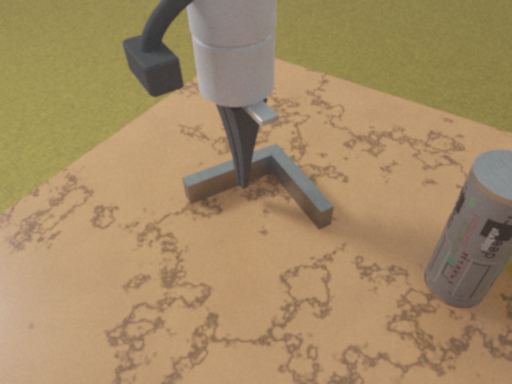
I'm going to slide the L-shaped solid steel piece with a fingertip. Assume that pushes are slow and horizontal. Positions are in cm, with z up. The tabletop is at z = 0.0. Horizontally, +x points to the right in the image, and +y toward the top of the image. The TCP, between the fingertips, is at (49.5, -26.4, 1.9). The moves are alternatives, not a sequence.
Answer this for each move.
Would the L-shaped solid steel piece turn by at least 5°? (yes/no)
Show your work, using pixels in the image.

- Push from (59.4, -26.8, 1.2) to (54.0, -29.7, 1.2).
Center of mass: (264, 179)
Path: (336, 192) to (287, 213)
Looking along the push, its line passes 5.2 cm left of the center of mass.
Pushing on the left turns it clockwise.
Answer: yes

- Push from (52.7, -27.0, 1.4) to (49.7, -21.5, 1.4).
Center of mass: (264, 179)
Path: (273, 193) to (246, 158)
Looking along the push, its line passes 0.1 cm left of the center of mass.
That leaves almost no lever to turn it.
Answer: no

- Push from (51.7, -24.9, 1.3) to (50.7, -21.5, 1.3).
Center of mass: (264, 179)
Path: (263, 179) to (255, 158)
The line of the push goes through the center of mass.
That leaves almost no lever to turn it.
Answer: no

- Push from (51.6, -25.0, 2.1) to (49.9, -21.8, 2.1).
Center of mass: (264, 179)
Path: (263, 174) to (247, 155)
Looking along the push, its line passes 0.1 cm left of the center of mass.
That leaves almost no lever to turn it.
Answer: no

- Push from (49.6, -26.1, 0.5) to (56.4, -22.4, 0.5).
Center of mass: (264, 179)
Path: (244, 192) to (304, 168)
Looking along the push, its line passes 0.1 cm left of the center of mass.
That leaves almost no lever to turn it.
Answer: no

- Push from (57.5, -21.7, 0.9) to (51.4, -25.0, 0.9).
Center of mass: (264, 179)
Path: (314, 161) to (261, 183)
Looking along the push, its line passes 0.1 cm right of the center of mass.
That leaves almost no lever to turn it.
Answer: no

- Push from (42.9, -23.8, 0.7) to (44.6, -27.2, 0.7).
Center of mass: (264, 179)
Path: (184, 177) to (197, 199)
Looking along the push, its line passes 7.3 cm right of the center of mass.
Pushing on the right turns it counterclockwise.
Answer: yes

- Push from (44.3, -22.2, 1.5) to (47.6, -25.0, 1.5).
Center of mass: (264, 179)
Path: (198, 162) to (226, 179)
Looking along the push, its line passes 2.7 cm right of the center of mass.
Pushing on the right turns it counterclockwise.
Answer: yes
